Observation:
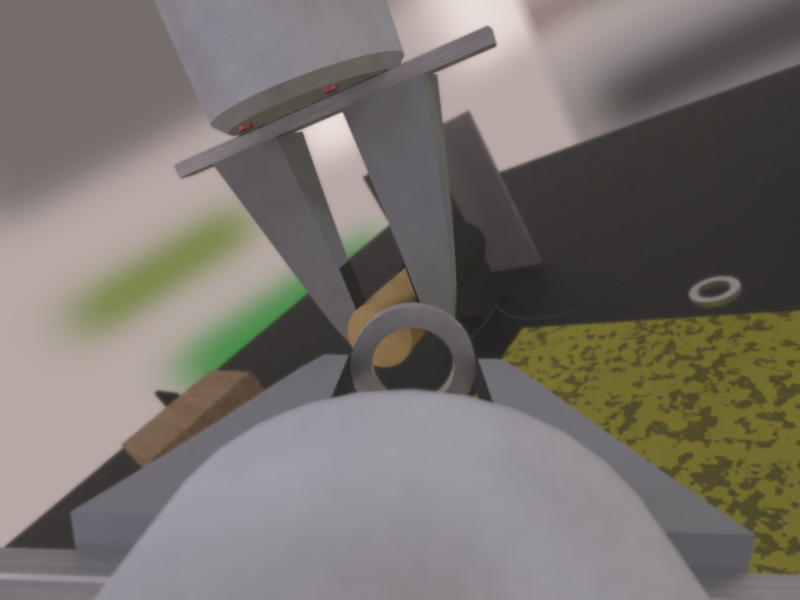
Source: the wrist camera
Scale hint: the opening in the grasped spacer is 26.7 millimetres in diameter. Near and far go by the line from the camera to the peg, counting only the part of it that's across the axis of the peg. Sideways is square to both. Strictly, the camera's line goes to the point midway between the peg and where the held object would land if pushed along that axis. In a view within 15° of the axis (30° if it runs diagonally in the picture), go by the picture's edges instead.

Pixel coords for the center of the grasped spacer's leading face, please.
(413, 361)
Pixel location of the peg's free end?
(379, 335)
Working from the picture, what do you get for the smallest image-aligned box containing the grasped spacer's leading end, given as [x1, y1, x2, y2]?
[353, 302, 473, 416]
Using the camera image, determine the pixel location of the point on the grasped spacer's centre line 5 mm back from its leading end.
(412, 366)
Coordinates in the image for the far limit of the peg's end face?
(361, 358)
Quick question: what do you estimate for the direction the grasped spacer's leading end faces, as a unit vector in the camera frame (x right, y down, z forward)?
[0.02, -0.23, 0.97]
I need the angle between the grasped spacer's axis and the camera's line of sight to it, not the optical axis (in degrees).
20
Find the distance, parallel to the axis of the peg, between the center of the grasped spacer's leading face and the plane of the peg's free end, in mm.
17.2 mm
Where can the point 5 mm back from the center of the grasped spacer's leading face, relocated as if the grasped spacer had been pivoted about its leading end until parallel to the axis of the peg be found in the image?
(408, 367)
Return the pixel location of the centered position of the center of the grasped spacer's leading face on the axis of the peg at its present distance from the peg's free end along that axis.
(361, 355)
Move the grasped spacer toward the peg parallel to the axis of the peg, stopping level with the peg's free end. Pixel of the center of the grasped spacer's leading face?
(427, 340)
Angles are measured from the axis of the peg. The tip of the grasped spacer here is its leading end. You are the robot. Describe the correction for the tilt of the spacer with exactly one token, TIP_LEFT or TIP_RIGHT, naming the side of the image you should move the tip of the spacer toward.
TIP_RIGHT
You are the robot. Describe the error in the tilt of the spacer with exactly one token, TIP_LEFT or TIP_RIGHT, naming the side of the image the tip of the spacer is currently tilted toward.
TIP_LEFT
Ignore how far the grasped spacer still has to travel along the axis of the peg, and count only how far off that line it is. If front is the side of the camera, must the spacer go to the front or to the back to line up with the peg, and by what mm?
To the back, 11.4 mm.
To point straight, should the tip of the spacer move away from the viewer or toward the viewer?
toward
